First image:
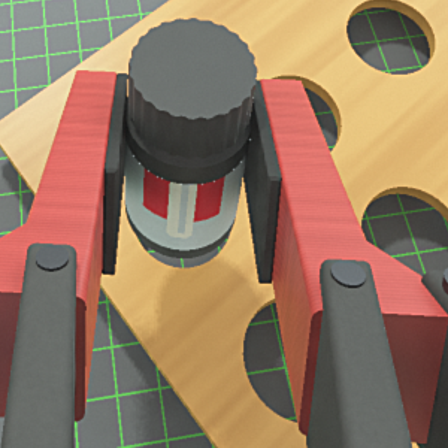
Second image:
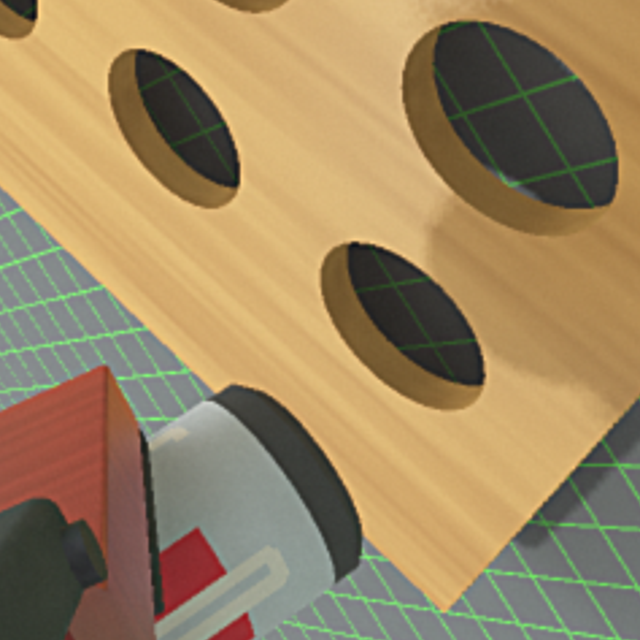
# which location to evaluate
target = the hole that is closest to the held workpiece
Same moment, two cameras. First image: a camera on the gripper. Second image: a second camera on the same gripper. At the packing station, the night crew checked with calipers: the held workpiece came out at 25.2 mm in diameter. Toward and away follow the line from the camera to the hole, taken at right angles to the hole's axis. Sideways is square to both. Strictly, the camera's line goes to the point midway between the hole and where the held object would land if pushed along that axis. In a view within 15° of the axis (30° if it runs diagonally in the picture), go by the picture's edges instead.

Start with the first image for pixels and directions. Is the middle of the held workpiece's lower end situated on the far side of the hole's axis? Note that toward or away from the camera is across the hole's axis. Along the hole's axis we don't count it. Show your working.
The first image: leading end at x=180, y=208, hole at x=182, y=214
The second image: leading end at x=303, y=466, hole at x=398, y=327
Let g be the gap along the axis, d the offset away from the first image's camera, and s the offset to the right in the first image
s ≈ -0.6 mm
In the first image it looks 1.1 mm out along the axis: 0.29 g + 0.96 d = 1.1
In the second image it looks 19.2 mm out along the axis: 0.84 g + 0.43 d - 0.32 s = 19.2
Solving: g = 26.1 mm, d = -6.7 mm
Final answer: no

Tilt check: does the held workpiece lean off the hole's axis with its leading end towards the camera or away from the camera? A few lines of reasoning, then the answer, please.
Leading end at x=180, y=208
50 mm back along its center line: x=192, y=65
If it were straight, that would be at x=189, y=118
The difference has a component of 55.2 px away from the camera
At about 5.11 px/mm, that's 55.2 / 5.11 = 10.8 mm
Its tail end leans asin(10.8 / 50) = 12° that way, so its leading end points towards the camera
Final answer: towards
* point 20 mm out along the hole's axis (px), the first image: x=185, y=187
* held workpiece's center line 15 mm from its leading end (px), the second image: x=199, y=538
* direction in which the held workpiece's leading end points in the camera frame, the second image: [0.84, -0.50, 0.21]
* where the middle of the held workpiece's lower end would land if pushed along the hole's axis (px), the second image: x=441, y=340
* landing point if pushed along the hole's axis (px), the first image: x=176, y=241

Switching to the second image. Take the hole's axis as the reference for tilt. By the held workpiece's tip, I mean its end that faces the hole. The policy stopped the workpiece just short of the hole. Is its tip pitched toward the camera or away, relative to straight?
Its tip is pitched toward the camera.
